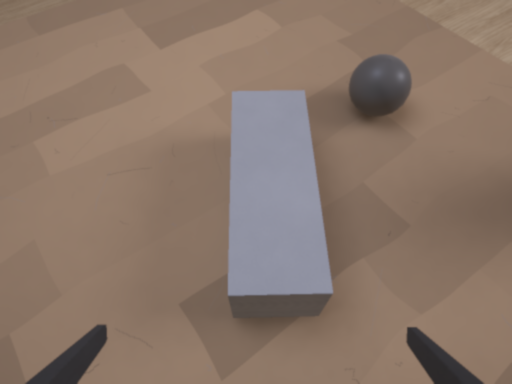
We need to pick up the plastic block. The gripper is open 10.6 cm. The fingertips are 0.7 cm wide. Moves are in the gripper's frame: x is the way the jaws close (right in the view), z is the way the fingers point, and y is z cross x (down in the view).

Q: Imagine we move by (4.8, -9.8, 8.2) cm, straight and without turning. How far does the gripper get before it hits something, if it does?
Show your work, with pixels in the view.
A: Path of the gripper's tip: (256, 333) to (345, 87)
Height above the table: 8.6 cm to 8.6 cm
Nothing is in the way.
Answer: All the way

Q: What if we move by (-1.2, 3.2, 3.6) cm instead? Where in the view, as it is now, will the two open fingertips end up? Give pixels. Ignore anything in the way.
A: (116, 355) and (343, 356)

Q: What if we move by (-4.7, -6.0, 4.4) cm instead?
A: (39, 157) and (271, 158)

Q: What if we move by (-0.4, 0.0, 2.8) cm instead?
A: (124, 297) and (368, 299)

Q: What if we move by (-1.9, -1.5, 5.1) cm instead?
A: (111, 249) and (326, 250)

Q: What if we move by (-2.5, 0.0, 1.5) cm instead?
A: (60, 311) and (327, 313)

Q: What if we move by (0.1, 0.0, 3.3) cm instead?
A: (139, 293) and (376, 295)
